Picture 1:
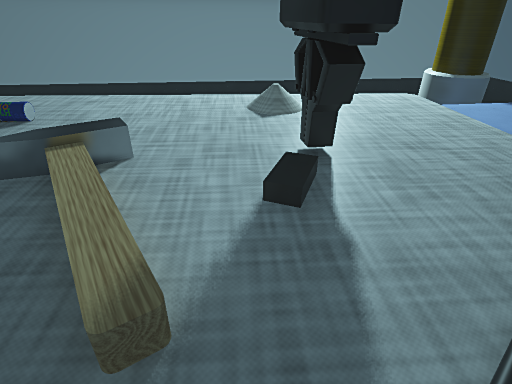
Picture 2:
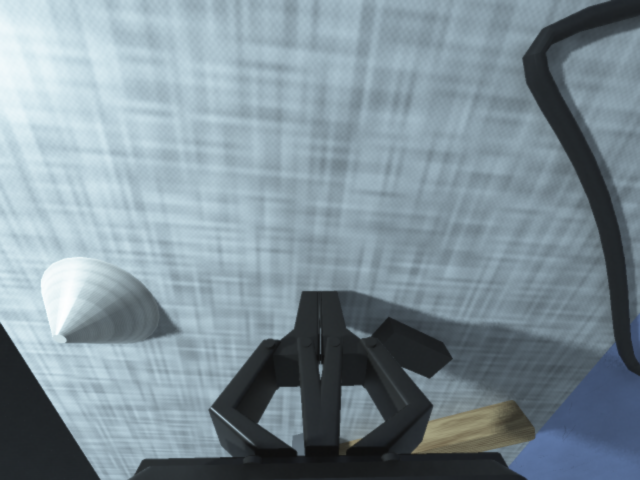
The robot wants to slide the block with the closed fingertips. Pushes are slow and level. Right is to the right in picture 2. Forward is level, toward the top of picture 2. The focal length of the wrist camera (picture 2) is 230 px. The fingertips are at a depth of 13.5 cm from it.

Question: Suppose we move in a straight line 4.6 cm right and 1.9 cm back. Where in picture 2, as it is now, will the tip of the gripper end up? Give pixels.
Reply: (393, 328)

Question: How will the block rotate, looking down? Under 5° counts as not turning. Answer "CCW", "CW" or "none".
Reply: CW

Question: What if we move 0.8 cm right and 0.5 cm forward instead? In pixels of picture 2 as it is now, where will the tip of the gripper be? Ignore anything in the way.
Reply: (334, 297)
